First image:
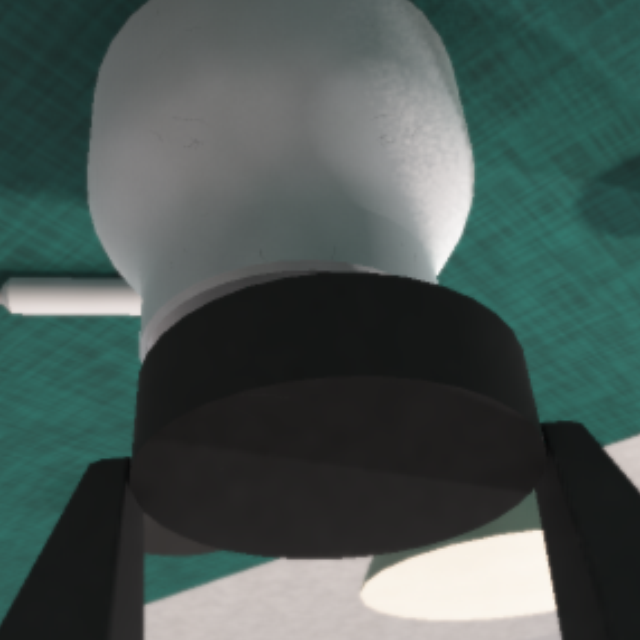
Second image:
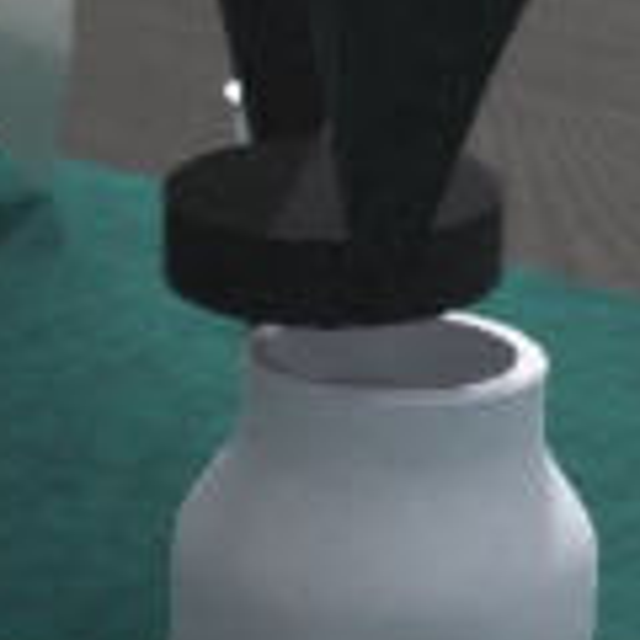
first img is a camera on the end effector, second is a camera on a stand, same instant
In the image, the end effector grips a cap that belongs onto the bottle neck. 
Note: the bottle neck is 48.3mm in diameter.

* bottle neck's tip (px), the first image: x=294, y=361
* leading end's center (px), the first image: x=330, y=396
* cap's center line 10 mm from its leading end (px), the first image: x=335, y=459
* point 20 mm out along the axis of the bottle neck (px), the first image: x=303, y=478
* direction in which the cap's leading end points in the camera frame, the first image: [-0.04, -0.85, 0.53]
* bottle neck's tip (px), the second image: x=394, y=350
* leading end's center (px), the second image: x=333, y=272
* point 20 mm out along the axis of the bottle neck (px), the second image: x=399, y=228
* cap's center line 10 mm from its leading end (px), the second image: x=333, y=211
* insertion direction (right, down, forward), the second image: [-0.04, 0.96, 0.27]
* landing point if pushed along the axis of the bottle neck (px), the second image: x=330, y=342
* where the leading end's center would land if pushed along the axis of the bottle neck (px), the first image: x=324, y=327

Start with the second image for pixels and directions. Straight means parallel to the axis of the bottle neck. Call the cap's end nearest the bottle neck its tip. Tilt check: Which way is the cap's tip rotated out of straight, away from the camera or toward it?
The tip is rotated 2° away from the camera.

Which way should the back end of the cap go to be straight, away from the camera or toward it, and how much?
Away from the camera, 2 degrees.

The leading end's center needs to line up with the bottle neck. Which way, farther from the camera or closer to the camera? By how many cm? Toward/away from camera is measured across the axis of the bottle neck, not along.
closer, 0.23 cm

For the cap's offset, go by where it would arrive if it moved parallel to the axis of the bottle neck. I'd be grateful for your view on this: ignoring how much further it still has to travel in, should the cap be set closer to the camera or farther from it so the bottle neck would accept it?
closer

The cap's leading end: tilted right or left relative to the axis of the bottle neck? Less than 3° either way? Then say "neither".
neither

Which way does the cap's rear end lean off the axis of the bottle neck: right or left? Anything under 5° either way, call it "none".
none

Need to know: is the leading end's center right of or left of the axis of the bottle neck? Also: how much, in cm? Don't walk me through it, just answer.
left, 1.01 cm

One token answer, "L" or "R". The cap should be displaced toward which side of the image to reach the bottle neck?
R

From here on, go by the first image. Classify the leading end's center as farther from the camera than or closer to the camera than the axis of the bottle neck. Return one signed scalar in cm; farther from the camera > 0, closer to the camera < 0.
-0.90

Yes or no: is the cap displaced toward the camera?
Yes
